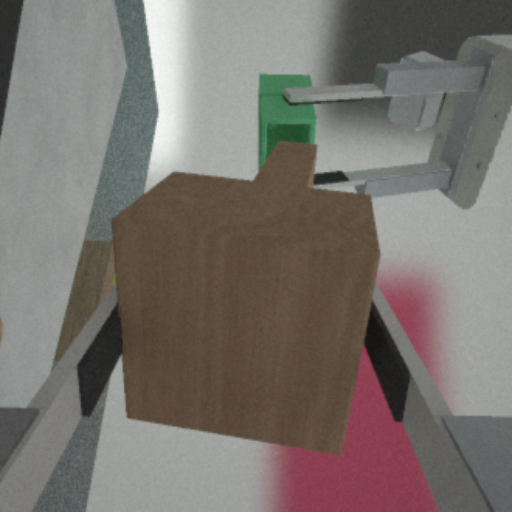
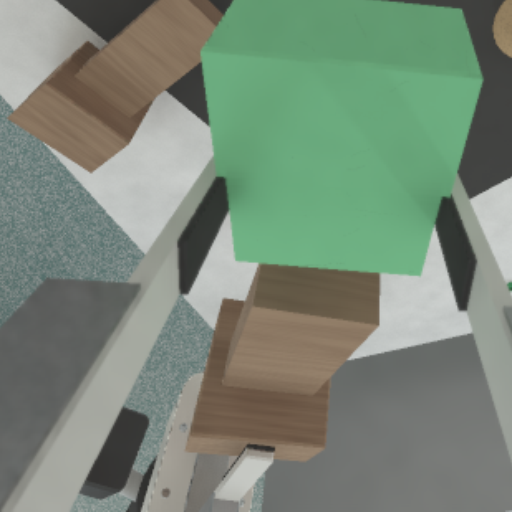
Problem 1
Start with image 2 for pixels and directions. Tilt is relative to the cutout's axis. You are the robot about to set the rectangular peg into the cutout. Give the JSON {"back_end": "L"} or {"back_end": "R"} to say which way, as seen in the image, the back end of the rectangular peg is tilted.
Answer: {"back_end": "L"}
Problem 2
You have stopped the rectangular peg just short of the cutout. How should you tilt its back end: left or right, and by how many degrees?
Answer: Right, 13°
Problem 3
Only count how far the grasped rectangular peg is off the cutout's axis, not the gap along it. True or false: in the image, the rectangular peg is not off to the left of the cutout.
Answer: False
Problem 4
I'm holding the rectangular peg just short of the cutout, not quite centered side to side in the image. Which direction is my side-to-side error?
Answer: Leftward.
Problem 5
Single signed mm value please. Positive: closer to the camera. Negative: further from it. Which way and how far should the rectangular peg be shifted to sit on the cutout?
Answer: -2.7
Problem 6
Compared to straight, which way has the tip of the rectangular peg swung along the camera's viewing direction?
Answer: Toward the camera
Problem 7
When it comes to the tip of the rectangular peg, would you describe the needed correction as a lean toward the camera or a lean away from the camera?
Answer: Away
